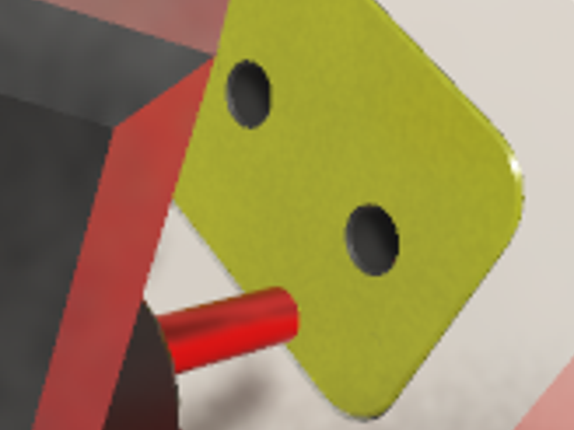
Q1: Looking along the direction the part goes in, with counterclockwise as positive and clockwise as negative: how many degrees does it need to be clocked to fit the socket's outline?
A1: -2°

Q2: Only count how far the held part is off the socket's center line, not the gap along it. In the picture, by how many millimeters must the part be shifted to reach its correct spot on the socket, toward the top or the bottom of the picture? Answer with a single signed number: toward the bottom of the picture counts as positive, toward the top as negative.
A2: -4.1 mm

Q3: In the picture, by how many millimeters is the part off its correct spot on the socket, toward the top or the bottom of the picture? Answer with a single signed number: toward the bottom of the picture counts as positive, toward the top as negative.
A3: +4.1 mm

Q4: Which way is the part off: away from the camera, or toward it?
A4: toward

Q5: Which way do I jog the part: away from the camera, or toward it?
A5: away

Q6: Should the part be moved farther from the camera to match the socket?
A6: Yes
